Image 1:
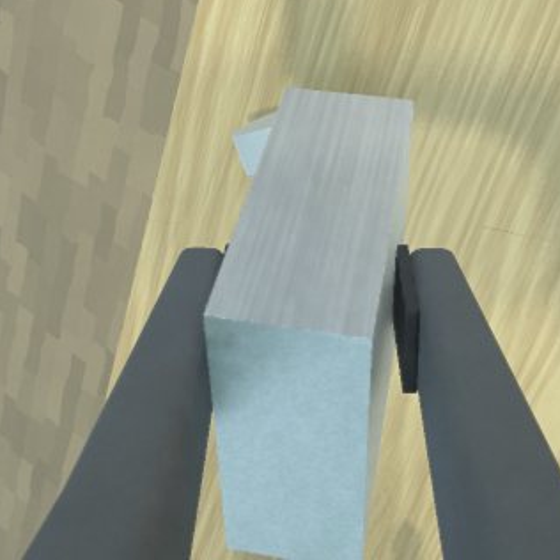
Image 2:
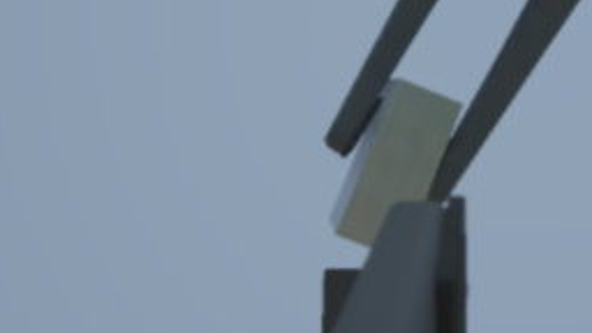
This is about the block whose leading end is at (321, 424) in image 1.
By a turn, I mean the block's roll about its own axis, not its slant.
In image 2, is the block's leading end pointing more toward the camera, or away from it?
Toward

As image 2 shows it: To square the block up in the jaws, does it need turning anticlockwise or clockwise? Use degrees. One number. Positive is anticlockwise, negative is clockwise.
-10.3

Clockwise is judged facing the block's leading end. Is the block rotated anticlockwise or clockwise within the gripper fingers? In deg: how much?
Anticlockwise, 10.3 degrees

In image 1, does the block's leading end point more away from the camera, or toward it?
Away
